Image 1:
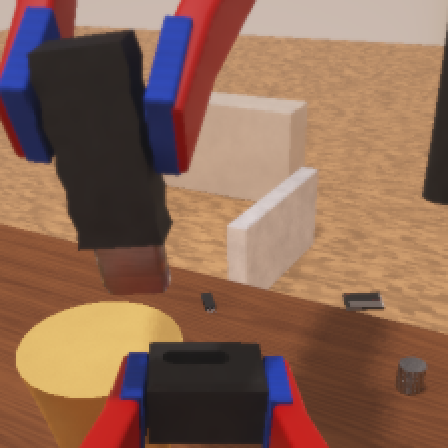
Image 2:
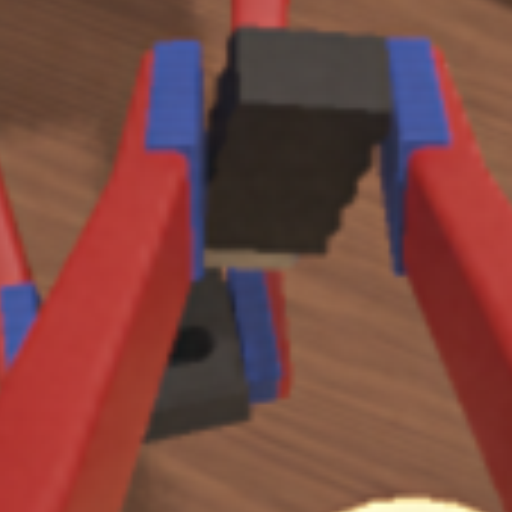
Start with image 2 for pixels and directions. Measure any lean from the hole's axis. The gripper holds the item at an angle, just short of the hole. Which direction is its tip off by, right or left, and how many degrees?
Left, 10 degrees
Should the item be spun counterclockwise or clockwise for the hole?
Counterclockwise
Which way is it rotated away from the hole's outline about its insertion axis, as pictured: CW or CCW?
CW
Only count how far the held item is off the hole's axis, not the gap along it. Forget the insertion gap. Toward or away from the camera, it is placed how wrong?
Too far away from the camera
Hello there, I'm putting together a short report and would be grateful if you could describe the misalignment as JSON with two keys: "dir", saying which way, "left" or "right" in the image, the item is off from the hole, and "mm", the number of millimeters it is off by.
{"dir": "right", "mm": 14.3}
